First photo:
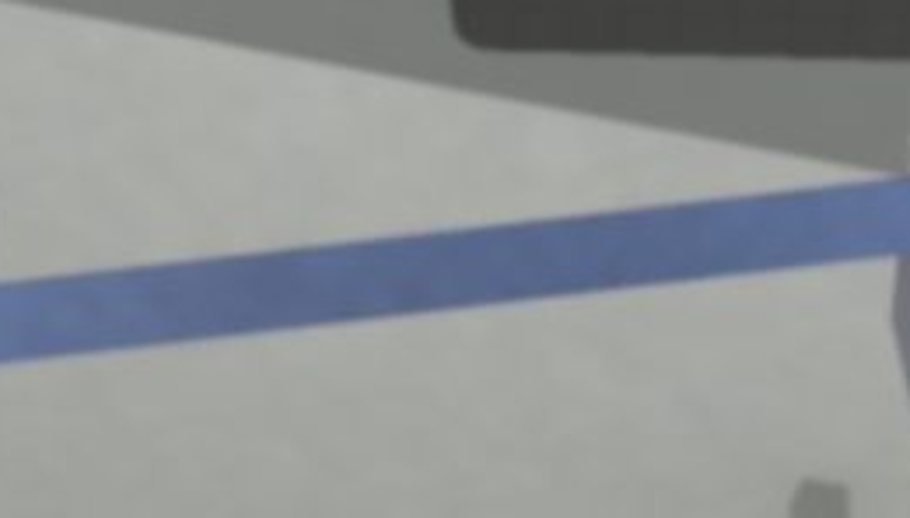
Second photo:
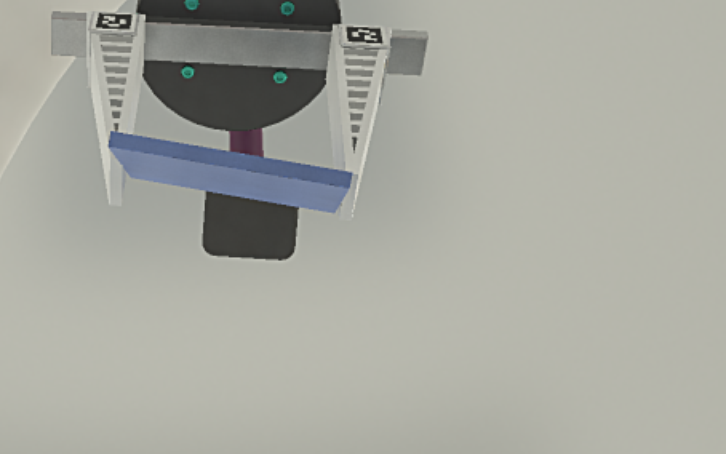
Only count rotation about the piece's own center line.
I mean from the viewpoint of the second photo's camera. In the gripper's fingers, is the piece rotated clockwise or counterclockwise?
Clockwise
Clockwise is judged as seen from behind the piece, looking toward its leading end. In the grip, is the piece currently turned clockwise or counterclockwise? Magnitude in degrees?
Counterclockwise, 6.7°
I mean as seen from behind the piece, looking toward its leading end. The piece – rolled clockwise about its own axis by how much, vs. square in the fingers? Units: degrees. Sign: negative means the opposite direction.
-6.7
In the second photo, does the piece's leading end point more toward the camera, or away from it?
Toward
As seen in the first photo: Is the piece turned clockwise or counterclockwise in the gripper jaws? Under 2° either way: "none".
Counterclockwise
